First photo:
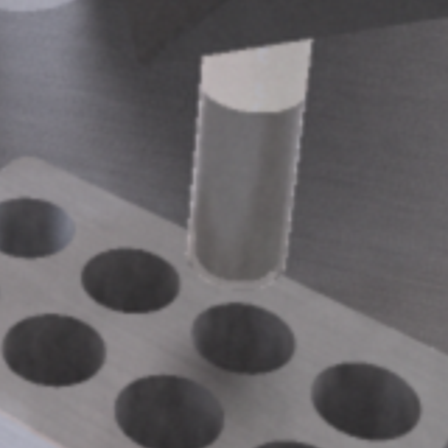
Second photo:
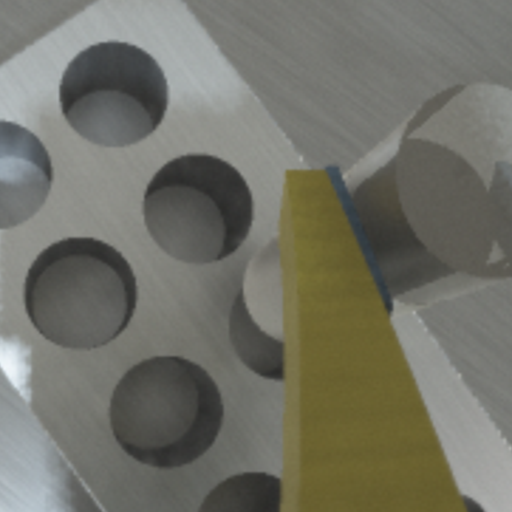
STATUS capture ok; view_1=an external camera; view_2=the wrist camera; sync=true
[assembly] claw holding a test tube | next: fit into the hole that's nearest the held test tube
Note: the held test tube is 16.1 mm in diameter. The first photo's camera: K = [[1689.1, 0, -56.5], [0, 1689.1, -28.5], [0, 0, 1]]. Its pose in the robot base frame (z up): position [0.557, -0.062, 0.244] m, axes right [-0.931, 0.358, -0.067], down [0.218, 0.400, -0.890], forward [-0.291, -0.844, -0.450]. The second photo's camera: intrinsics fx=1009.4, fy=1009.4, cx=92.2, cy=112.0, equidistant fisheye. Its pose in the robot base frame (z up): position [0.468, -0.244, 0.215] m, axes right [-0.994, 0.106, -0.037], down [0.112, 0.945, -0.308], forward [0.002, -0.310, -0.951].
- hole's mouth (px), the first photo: (243, 337)
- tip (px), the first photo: (235, 263)
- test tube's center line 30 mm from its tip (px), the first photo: (251, 106)
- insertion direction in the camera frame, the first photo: [-0.01, 0.86, 0.50]
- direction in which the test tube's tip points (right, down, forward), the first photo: [0.00, 0.89, 0.45]
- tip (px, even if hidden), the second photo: (297, 289)
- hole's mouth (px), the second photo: (283, 324)
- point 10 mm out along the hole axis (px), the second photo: (298, 322)
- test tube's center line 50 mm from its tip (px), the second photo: (415, 222)
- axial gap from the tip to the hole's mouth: 12.2 mm
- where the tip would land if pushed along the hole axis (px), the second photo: (280, 294)
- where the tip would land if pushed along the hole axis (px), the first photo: (228, 319)

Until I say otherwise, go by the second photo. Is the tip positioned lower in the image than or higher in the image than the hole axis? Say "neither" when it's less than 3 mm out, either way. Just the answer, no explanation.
higher

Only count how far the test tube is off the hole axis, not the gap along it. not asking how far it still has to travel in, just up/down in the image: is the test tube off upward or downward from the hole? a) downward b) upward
b

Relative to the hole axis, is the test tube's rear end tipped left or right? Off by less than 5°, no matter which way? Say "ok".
ok

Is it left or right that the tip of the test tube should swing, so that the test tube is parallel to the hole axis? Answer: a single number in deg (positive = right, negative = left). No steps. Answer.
1

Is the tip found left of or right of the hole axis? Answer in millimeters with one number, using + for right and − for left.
-0.5

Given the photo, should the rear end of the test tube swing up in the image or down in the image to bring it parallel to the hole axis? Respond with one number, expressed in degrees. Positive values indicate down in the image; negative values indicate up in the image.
4

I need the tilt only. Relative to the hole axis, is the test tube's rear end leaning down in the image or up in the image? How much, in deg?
up, 4°
